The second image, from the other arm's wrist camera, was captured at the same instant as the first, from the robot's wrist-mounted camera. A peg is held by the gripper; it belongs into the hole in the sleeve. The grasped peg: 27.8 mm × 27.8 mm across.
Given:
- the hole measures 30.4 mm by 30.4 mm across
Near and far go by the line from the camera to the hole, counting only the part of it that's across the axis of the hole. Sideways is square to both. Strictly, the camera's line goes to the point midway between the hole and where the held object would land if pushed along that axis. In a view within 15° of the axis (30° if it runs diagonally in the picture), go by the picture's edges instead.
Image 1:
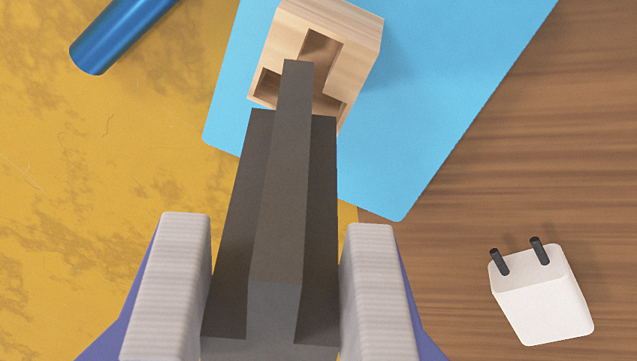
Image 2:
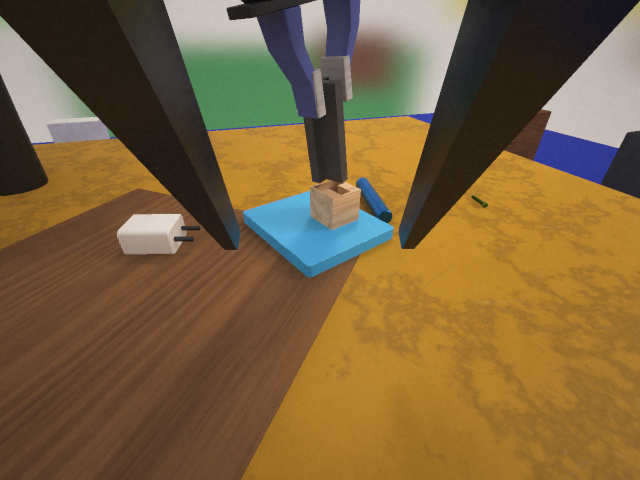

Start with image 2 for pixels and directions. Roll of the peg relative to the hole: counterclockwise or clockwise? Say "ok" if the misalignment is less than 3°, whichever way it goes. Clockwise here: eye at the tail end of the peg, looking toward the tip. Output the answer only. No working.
counterclockwise

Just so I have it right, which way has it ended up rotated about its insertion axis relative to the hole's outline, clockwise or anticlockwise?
Anticlockwise

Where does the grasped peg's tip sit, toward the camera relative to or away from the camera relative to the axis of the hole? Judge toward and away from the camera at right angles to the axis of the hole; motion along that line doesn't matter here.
away

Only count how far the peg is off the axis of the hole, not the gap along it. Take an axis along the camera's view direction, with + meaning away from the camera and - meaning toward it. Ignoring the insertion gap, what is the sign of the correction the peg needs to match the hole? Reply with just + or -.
-

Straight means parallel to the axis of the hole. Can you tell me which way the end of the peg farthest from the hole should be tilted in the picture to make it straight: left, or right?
Right

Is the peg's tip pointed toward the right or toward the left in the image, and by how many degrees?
Toward the right, 6°

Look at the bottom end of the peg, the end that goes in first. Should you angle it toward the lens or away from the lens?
toward

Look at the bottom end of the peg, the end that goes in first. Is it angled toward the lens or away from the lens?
away
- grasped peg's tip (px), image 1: [295, 99]
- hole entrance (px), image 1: [309, 77]
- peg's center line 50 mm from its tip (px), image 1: [284, 206]
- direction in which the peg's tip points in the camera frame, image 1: [0.02, -0.64, 0.76]
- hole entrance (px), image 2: [335, 187]
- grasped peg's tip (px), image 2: [332, 178]
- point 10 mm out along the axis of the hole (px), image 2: [335, 177]
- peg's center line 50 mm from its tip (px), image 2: [327, 124]
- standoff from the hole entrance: 8 mm
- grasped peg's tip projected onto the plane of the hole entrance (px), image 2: [332, 185]
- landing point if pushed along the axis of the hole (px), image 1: [299, 89]

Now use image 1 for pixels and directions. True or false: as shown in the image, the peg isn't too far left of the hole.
False

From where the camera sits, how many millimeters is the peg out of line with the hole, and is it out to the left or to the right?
1 mm, to the left
